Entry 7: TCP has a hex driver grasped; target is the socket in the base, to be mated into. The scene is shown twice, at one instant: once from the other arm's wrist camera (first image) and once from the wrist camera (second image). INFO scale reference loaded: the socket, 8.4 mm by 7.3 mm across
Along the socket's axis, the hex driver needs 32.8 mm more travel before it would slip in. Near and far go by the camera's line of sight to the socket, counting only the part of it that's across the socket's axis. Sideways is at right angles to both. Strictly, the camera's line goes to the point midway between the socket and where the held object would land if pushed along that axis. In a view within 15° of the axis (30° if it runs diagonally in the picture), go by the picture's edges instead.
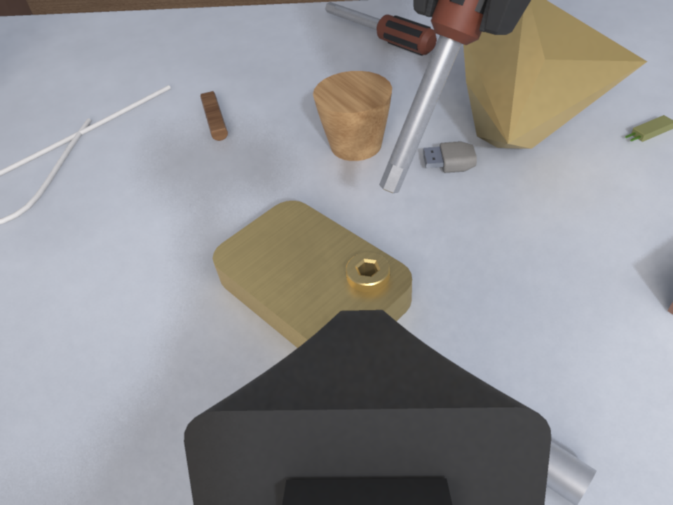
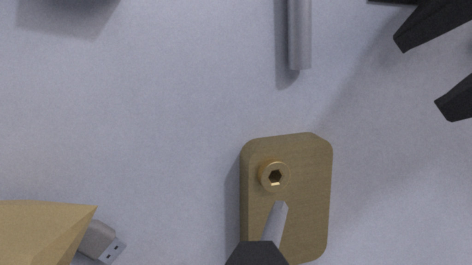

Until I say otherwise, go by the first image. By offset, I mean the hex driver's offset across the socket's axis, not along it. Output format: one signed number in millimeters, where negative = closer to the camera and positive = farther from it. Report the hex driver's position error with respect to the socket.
9.5

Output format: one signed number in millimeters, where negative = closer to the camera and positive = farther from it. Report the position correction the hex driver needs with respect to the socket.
-9.5

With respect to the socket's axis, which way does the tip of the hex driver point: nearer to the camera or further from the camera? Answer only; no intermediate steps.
Nearer

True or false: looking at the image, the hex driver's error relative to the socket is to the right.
True
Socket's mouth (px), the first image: x=367, y=267
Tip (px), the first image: x=388, y=189
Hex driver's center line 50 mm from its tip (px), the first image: x=443, y=56
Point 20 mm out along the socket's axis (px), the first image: x=365, y=232
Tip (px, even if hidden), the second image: x=280, y=207
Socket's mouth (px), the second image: x=275, y=177
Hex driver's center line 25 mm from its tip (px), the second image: x=272, y=232
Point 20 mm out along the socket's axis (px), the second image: x=292, y=192
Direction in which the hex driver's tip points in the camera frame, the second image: [0.22, -0.26, 0.94]
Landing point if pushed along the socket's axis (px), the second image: x=253, y=180
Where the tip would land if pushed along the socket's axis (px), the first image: x=389, y=249

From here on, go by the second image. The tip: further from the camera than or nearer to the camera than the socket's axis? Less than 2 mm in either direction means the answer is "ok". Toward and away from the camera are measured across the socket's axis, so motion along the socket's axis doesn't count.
Nearer

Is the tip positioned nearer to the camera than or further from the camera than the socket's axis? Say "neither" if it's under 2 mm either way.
Nearer
